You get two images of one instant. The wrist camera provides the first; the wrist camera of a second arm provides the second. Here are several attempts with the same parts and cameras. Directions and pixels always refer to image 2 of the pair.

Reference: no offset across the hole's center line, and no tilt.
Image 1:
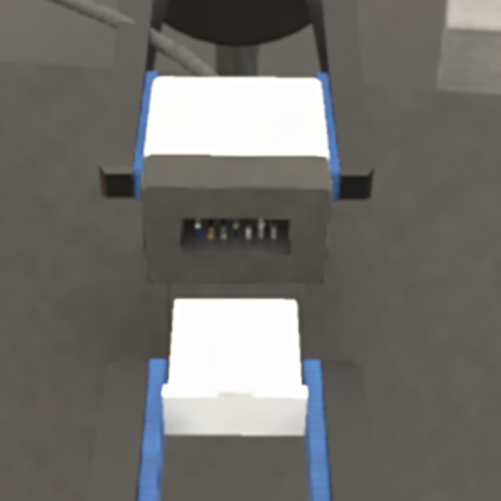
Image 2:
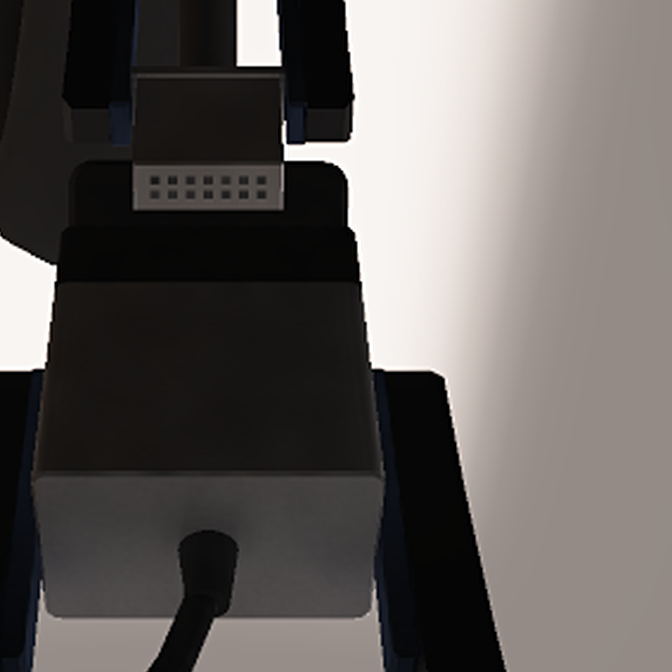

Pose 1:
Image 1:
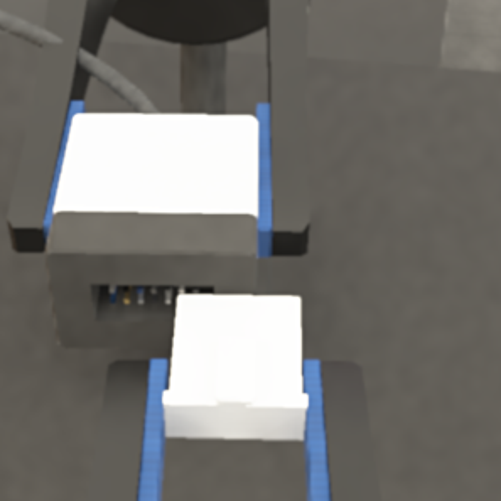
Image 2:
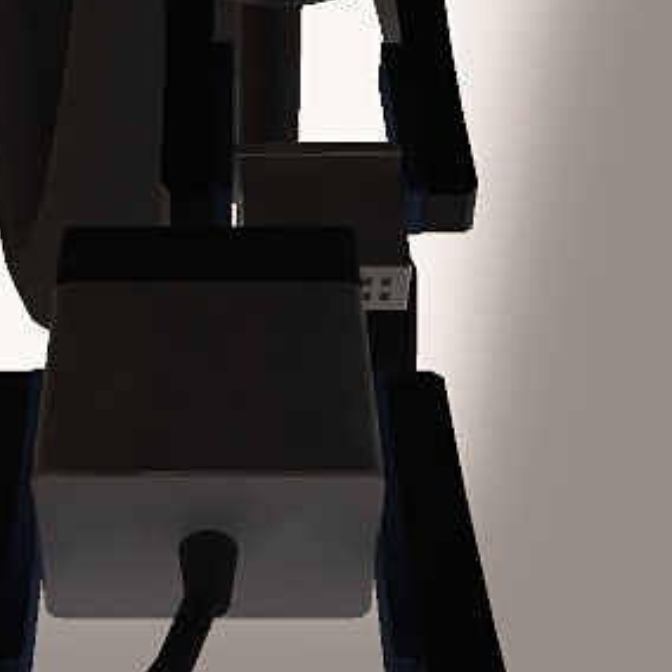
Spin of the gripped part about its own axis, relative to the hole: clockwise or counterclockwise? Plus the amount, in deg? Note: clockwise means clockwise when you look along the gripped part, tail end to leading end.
0°
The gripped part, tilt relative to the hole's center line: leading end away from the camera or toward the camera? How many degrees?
4° away
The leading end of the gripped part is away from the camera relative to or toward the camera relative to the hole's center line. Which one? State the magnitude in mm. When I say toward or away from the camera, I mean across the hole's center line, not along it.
0.0 mm
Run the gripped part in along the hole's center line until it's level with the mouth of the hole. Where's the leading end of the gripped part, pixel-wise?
[327, 292]

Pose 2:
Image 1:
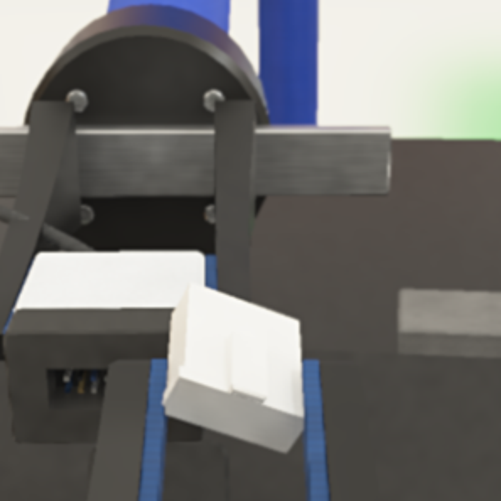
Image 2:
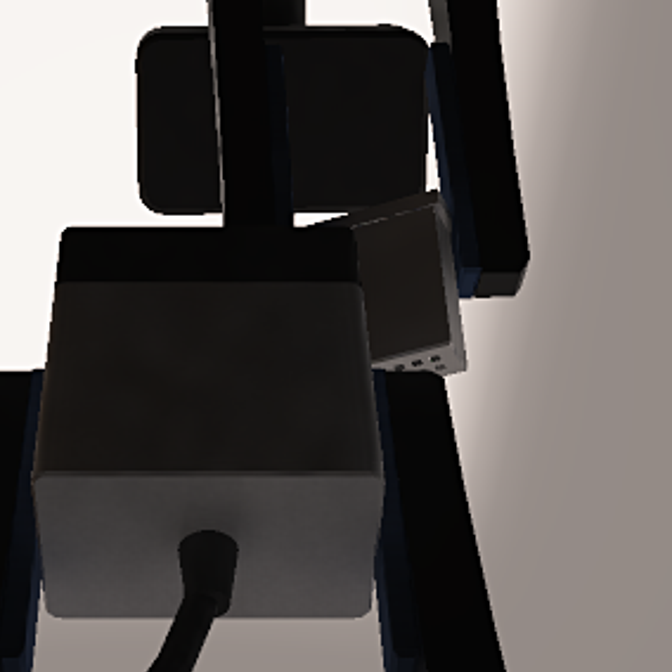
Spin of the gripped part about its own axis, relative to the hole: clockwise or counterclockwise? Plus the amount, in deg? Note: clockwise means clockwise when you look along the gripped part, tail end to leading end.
24° clockwise
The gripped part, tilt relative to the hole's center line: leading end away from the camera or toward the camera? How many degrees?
17° away
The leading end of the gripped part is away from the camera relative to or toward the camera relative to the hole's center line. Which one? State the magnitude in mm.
14.1 mm away
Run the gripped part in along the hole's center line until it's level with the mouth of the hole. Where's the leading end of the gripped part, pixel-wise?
[386, 386]

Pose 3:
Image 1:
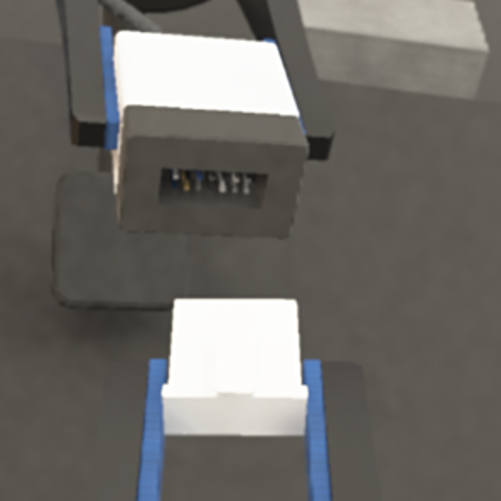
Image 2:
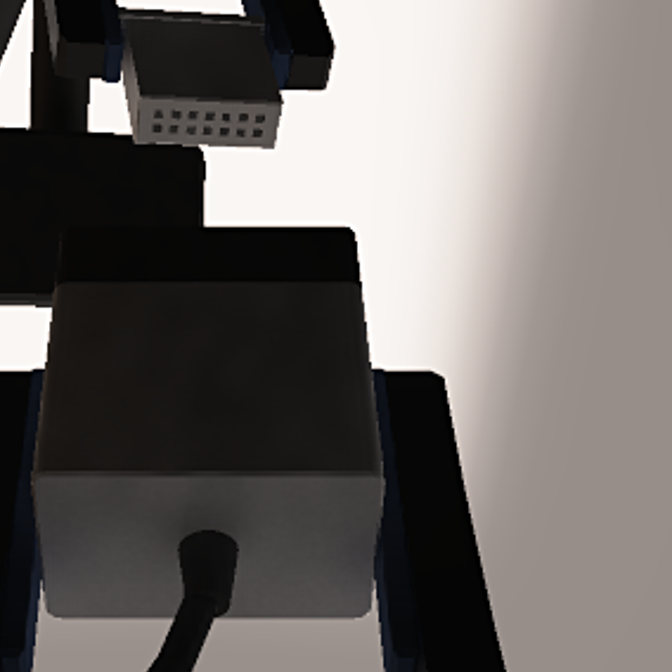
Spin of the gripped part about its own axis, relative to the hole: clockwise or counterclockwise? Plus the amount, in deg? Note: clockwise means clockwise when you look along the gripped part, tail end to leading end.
8° counterclockwise
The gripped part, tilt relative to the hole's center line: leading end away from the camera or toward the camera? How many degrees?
0°
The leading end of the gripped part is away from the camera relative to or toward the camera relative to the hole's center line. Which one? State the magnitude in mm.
1.7 mm toward
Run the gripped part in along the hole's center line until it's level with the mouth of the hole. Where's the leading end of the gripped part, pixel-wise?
[208, 285]

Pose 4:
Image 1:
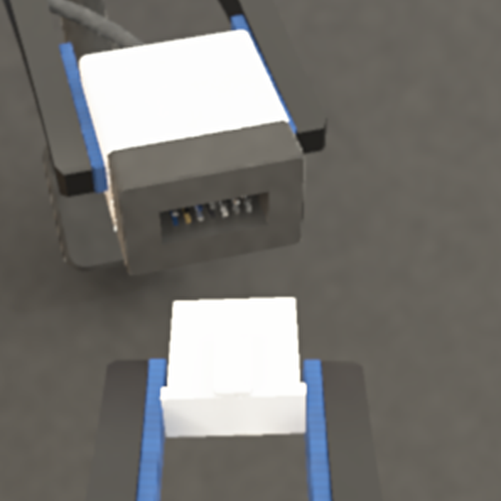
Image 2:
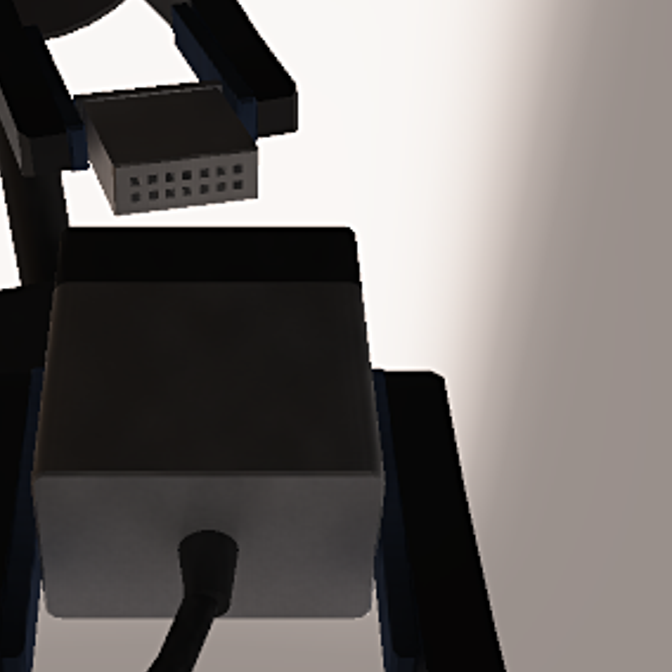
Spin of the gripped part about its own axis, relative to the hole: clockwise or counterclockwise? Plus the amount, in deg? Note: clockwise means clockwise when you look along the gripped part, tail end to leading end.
1° counterclockwise
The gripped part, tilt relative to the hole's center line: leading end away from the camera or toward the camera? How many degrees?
9° toward
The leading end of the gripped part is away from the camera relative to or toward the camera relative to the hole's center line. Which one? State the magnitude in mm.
0.7 mm away
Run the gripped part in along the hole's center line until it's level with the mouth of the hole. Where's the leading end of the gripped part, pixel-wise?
[185, 303]

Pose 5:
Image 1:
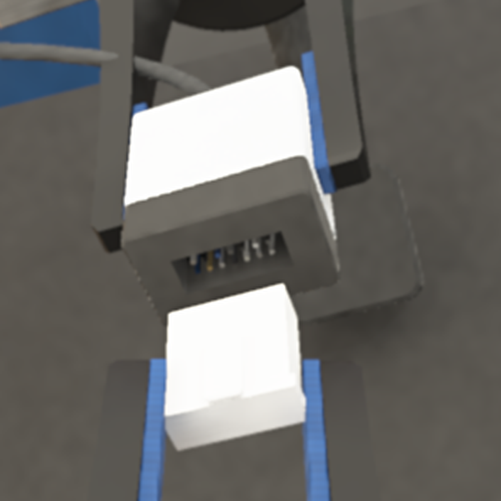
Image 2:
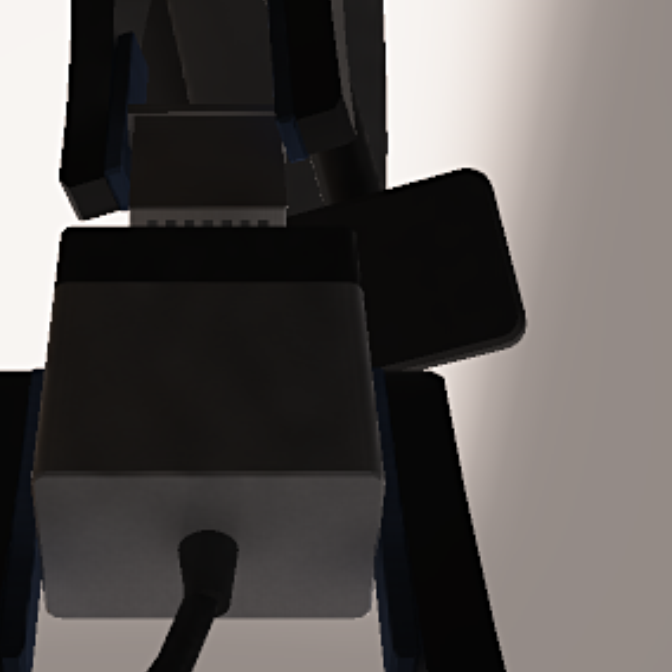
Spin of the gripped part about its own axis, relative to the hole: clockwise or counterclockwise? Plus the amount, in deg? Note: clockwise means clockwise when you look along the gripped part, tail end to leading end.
0°
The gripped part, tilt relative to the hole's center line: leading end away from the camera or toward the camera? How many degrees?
0°
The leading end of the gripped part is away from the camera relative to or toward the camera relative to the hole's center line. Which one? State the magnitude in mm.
0.0 mm
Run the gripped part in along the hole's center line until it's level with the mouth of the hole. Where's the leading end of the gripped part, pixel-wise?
[207, 298]
